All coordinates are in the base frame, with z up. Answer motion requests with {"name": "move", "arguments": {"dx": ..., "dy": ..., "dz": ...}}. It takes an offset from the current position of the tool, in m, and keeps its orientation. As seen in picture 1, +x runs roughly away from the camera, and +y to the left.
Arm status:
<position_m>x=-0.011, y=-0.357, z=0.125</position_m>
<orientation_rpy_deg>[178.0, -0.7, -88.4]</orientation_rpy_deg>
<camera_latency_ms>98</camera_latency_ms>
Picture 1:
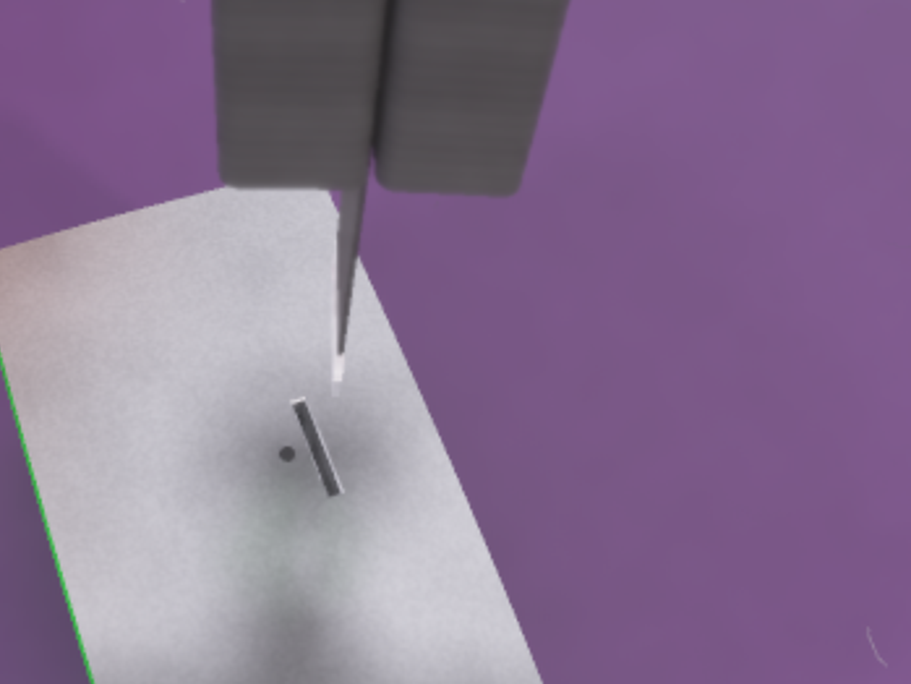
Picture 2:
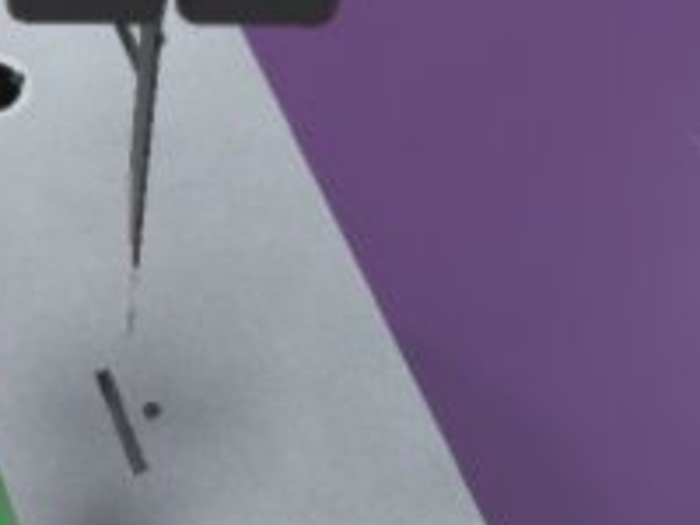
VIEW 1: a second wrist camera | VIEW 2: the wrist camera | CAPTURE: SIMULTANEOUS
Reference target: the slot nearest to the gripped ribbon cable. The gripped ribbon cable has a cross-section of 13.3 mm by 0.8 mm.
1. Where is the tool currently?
x=-0.011, y=-0.357, z=0.125
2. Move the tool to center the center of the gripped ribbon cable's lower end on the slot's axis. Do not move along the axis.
{"name": "move", "arguments": {"dx": 0.001, "dy": 0.000, "dz": 0.000}}
